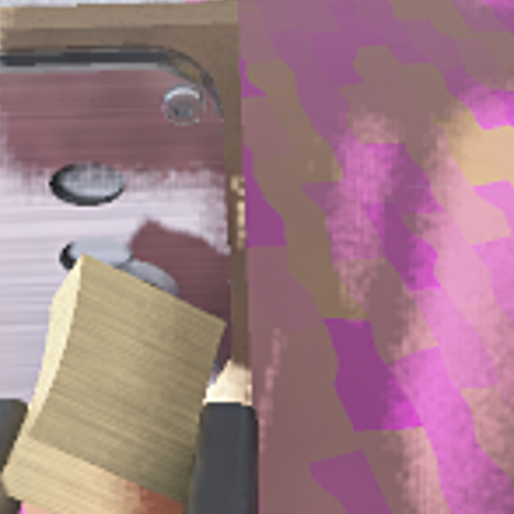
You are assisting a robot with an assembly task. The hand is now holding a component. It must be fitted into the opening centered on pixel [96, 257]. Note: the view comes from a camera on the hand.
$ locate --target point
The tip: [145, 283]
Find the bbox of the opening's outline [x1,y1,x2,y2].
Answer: [59, 236, 132, 277]

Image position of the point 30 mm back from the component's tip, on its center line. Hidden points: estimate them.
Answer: [109, 445]

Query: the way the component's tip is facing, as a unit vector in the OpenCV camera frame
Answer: [0.01, -0.57, 0.82]

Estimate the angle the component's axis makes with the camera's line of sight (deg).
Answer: 38°

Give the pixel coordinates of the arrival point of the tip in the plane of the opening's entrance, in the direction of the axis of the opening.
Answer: [151, 172]

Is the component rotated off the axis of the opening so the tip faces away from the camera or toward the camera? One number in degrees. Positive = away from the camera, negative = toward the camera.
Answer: -1

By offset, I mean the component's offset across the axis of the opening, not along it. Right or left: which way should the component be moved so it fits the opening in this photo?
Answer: left

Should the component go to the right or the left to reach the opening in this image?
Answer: The left

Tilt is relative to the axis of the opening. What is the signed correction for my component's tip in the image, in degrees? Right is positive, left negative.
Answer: -6°

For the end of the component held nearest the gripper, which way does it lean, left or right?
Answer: left

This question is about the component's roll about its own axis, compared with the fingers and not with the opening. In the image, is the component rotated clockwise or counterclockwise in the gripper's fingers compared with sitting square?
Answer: clockwise

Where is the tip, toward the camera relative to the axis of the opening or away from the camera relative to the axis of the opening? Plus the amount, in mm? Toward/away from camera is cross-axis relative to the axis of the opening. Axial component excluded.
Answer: Toward, 16 mm

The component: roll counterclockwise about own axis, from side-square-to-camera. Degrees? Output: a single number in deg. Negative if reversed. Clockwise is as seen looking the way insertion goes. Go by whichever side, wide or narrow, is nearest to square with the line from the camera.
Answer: -18

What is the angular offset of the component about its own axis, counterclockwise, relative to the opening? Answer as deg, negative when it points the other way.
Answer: -32

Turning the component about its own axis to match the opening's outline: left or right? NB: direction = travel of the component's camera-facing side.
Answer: Left
